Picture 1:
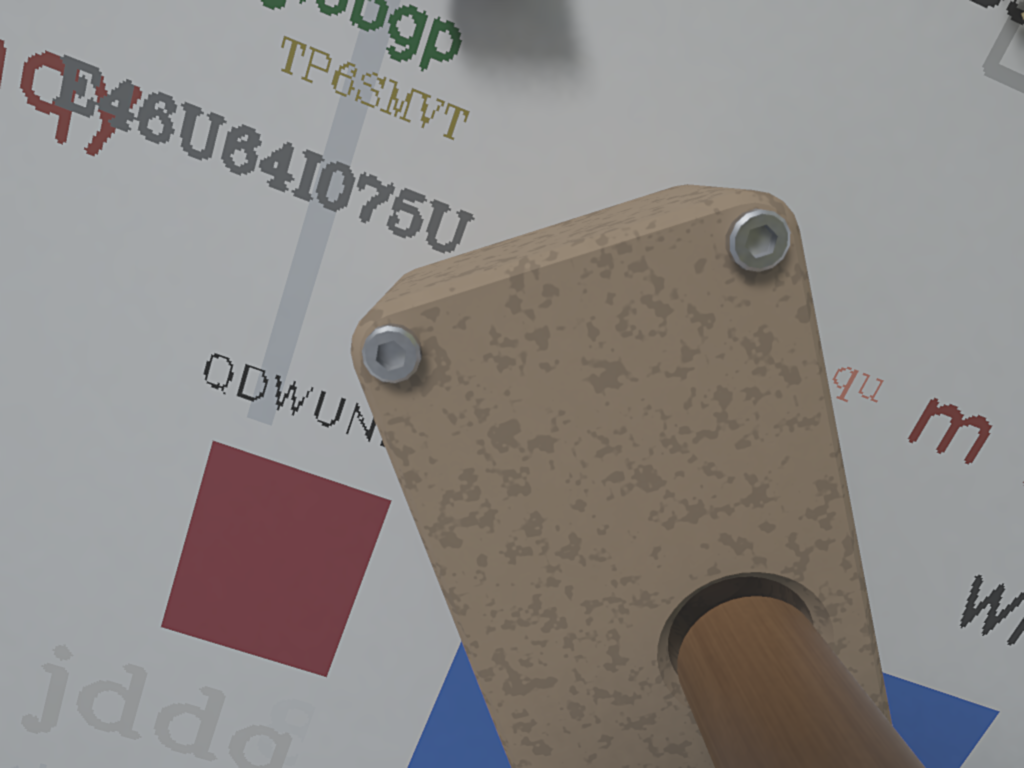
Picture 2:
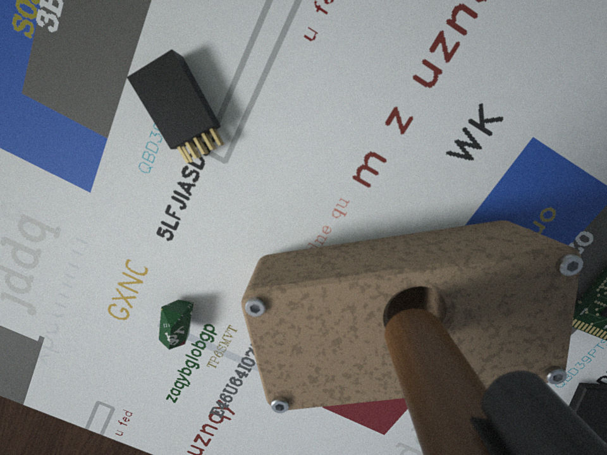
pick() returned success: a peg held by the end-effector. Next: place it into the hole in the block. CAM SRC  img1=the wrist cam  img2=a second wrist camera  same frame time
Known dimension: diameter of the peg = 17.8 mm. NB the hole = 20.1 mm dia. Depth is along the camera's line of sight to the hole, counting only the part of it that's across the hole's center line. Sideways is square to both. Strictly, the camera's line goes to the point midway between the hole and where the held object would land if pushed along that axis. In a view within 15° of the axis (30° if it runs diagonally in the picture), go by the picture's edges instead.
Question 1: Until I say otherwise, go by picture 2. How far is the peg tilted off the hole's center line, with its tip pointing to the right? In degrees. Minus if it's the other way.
+1

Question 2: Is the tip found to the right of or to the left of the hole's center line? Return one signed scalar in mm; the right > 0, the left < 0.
-4

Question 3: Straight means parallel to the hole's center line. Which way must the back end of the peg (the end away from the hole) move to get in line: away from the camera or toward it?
Away from the camera

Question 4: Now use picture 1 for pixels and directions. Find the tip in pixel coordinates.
(748, 660)

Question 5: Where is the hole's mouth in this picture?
(745, 649)

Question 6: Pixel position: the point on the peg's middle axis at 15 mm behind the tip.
(802, 752)

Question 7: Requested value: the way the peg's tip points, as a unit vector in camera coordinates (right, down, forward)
[-0.04, -0.24, 0.97]

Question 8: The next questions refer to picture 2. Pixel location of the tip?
(413, 333)

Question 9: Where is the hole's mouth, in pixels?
(418, 315)

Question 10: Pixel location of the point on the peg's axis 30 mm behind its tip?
(459, 425)

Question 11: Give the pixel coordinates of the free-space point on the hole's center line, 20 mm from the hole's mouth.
(447, 361)

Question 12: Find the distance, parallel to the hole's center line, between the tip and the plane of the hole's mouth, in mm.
7 mm

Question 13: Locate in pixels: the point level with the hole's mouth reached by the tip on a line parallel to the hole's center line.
(406, 320)

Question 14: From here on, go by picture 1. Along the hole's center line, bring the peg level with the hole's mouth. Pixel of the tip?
(731, 625)

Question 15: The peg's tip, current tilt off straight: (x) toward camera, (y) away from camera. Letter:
y
